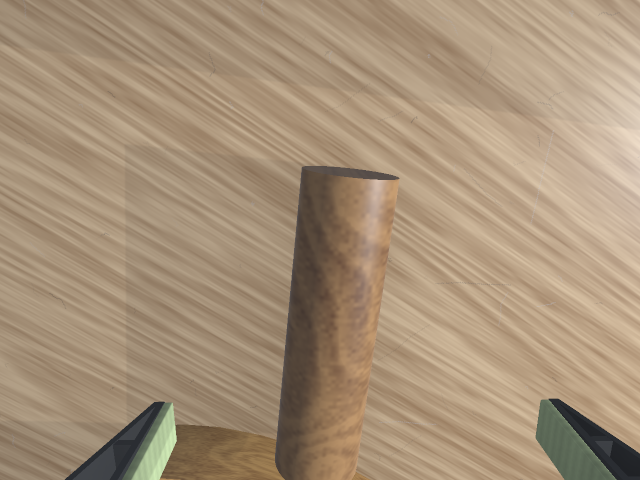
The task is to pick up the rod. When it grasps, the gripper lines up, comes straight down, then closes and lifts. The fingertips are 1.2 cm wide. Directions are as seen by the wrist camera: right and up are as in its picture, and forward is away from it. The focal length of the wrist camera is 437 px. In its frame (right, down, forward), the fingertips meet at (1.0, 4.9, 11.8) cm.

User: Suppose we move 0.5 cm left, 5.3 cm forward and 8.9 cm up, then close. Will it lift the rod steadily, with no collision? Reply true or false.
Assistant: false

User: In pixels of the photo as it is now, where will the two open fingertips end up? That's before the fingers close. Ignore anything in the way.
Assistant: (206, 137) and (456, 135)
